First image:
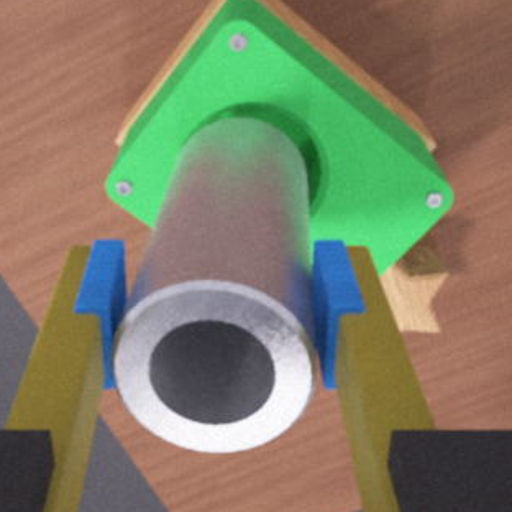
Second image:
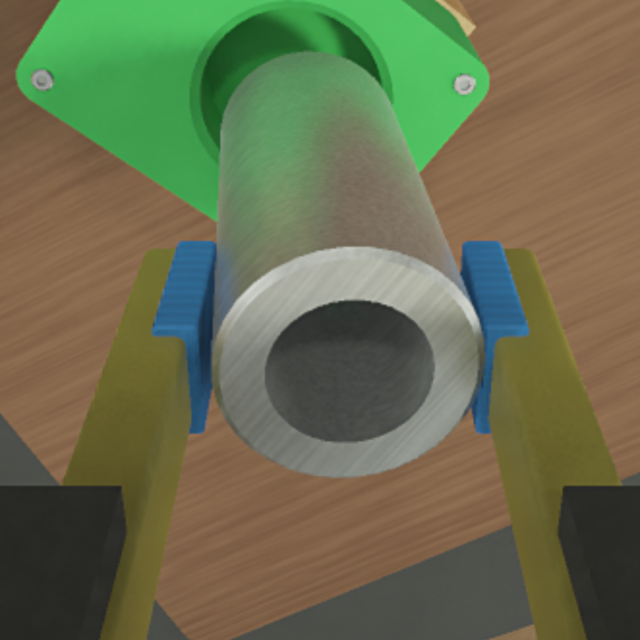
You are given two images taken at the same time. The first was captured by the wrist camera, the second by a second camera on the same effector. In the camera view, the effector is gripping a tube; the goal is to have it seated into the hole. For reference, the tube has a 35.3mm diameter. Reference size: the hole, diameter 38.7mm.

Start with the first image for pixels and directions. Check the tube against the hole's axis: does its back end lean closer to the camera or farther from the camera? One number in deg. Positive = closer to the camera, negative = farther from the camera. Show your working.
Leading end at [239, 182]
50 mm back along its center line: [226, 272]
If it were straight, that would be at [236, 273]
The difference has a component of 0.1 px closer to the camera
At about 4.22 px/mm, that's 0.1 / 4.22 = 0.0 mm
Its back end leans asin(0.0 / 50) = 0° that way
=> 0
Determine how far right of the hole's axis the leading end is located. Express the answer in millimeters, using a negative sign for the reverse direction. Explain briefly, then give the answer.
Leading end at [239, 182], hole at [252, 176]
Gap along the axis ≈ 12.2 mm
Pushed straight in, it lands at [240, 165]
Its miss has a component of 12.0 px left
Scale that way ≈ 3.59 px/mm
Offset = 12.0 / 3.59 = 3.3 mm
=> -3.3
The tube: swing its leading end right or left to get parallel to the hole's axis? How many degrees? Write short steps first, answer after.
Leading end at [239, 182]
50 mm back along its center line: [226, 272]
If it were straight, that would be at [236, 273]
The difference has a component of 10.2 px left
At about 4.79 px/mm, that's 10.2 / 4.79 = 2.1 mm
Its back end leans asin(2.1 / 50) = 2° that way, so its leading end points right
=> Left, 2°
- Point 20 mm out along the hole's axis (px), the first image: [252, 205]
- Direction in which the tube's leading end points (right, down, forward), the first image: [0.08, -0.46, 0.88]
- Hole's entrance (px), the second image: [291, 102]
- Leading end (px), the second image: [309, 137]
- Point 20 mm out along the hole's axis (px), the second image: [292, 135]
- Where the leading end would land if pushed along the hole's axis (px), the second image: [307, 117]
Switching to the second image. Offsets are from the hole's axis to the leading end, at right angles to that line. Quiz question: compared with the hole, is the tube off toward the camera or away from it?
Away from it
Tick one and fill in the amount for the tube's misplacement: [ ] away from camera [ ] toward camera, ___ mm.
Away from camera, 3.4 mm
